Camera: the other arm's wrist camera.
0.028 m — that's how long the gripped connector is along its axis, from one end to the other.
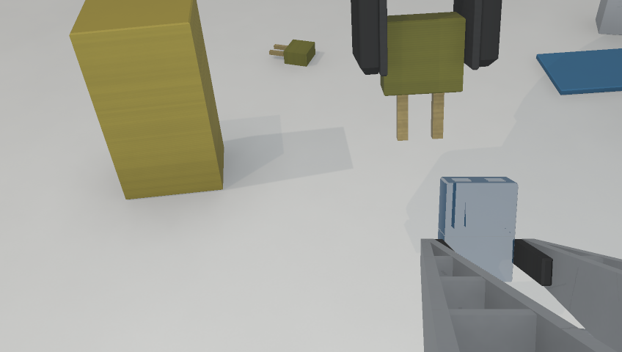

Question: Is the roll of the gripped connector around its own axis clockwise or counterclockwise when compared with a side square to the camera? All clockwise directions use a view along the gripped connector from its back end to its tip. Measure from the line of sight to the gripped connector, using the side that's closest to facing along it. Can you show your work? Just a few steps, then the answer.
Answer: Across its tip, its midline runs from (397, 139) to (442, 136)
Square to the camera, that would run from (396, 137) to (442, 137)
So it's rolled about 9° counterclockwise
Answer: counterclockwise
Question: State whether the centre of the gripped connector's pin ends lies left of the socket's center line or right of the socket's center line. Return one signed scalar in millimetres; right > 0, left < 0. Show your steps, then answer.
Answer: Tip at (419, 137), socket at (478, 179)
Gap along the axis ≈ 10.1 mm
Pushed straight in, it lands at (418, 180)
Its miss has a component of 60.2 px left
Scale that way ≈ 4.34 px/mm
Offset = 60.2 / 4.34 = 13.9 mm
Answer: -13.9
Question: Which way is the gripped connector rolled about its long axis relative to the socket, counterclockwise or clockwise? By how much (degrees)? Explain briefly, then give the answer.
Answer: Across its tip, its midline runs from (397, 139) to (442, 136)
Matched to the socket, that would run from (397, 139) to (441, 136)
So it's rolled about 1° clockwise
Answer: clockwise, 1 degree
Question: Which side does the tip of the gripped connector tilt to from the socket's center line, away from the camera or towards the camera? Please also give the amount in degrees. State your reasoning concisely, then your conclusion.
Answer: If it were straight, the gripped connector would be seen about 83° from end-on
It's seen about 70° from end-on
Its back end leans 83 - 70 = 13° towards the camera, so its tip points away from the camera
Answer: away, 13 degrees
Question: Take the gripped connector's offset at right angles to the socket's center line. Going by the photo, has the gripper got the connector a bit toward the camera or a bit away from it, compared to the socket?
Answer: A bit toward the camera, 4.4 mm.
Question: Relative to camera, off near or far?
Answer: Near
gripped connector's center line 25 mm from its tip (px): (420, 28)
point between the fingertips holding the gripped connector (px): (421, 64)
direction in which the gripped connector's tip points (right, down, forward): [0.06, 0.92, 0.40]
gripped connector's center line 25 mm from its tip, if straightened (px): (423, 27)
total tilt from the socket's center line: 13 degrees
